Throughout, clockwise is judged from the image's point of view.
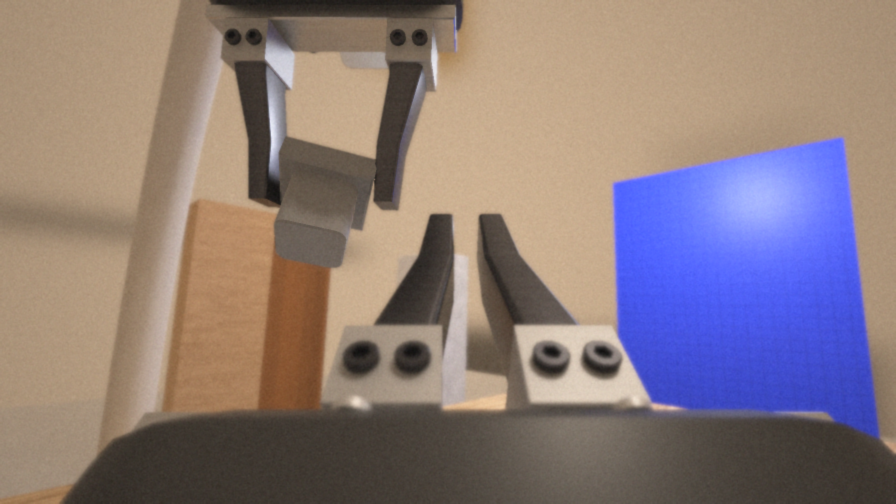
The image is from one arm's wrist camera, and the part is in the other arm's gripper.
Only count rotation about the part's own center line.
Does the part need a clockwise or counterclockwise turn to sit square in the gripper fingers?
Counterclockwise
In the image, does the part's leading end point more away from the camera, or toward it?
Toward
